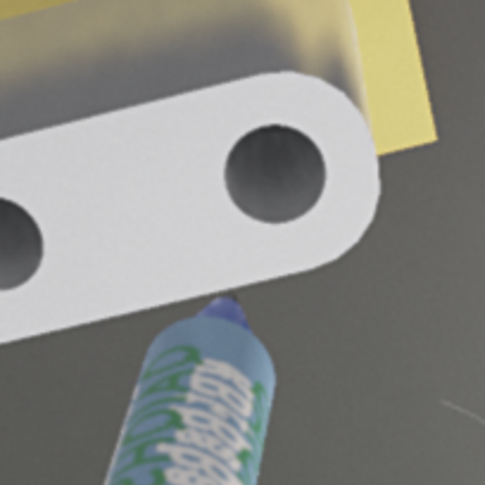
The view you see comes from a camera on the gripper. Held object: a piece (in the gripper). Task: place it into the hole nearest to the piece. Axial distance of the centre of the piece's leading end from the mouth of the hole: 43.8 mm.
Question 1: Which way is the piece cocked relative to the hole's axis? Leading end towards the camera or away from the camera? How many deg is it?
towards, 1°
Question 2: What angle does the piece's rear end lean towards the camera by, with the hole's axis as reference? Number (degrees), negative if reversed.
-1
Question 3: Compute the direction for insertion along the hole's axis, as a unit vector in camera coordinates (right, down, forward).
[-0.02, -0.56, 0.83]
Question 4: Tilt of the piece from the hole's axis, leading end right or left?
right
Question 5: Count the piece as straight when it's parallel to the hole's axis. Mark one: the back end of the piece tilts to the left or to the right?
left
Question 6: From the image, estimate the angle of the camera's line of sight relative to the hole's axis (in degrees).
20°
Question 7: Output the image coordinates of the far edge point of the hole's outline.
(274, 224)
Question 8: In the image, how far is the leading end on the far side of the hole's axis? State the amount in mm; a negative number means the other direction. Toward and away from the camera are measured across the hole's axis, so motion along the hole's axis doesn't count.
-4.4
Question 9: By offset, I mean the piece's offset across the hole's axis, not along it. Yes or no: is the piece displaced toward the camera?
Yes
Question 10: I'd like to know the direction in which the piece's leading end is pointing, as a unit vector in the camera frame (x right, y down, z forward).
[0.08, -0.57, 0.82]
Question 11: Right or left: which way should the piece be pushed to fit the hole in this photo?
It should be pushed to the right.
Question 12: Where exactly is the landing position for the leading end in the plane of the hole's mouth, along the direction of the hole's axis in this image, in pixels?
(233, 135)
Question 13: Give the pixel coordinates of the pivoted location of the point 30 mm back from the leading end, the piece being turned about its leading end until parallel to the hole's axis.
(225, 452)
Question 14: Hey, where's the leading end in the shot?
(229, 296)
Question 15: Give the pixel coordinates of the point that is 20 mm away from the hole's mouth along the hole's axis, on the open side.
(277, 243)
